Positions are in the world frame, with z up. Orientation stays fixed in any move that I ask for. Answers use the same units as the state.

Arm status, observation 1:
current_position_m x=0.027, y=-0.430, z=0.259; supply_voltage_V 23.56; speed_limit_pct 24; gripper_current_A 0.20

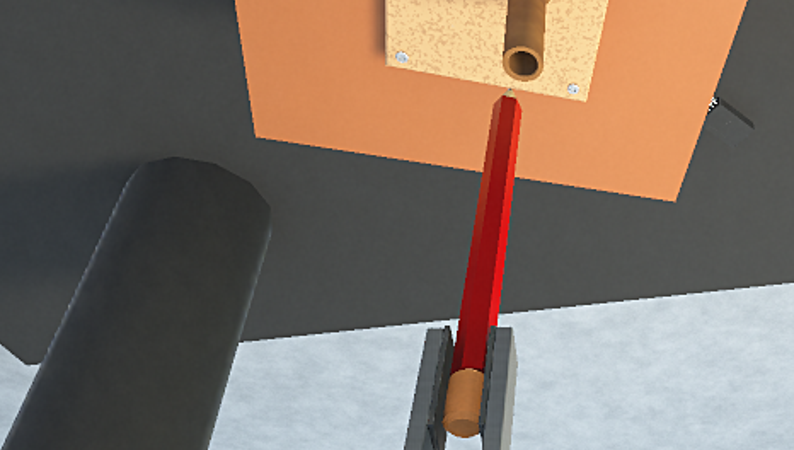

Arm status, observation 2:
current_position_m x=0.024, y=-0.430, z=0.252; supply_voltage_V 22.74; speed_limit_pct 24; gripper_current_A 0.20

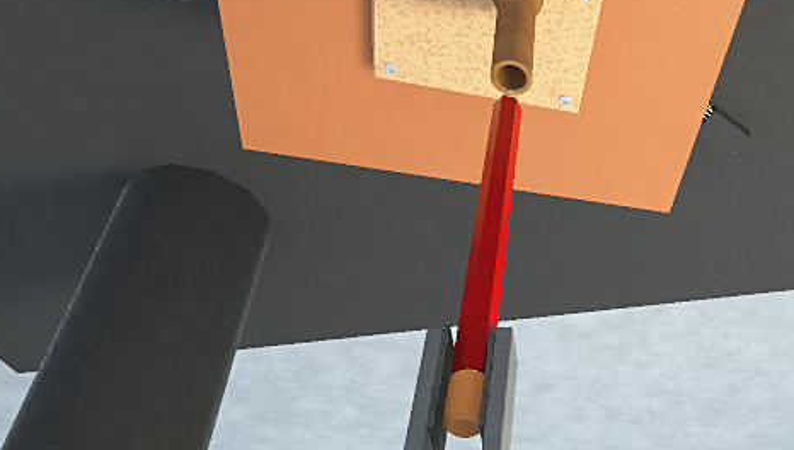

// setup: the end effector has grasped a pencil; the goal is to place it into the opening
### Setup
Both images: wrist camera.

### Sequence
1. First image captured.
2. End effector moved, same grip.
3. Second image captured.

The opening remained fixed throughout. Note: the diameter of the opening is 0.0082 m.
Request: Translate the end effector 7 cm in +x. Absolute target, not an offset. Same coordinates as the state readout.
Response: x=0.094, y=-0.430, z=0.252

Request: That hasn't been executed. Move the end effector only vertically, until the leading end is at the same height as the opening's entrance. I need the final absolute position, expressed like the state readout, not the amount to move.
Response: x=0.024, y=-0.430, z=0.247

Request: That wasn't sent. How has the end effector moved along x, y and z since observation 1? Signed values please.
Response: x=-0.003, y=0.000, z=-0.007

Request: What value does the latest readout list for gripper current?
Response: 0.20 A
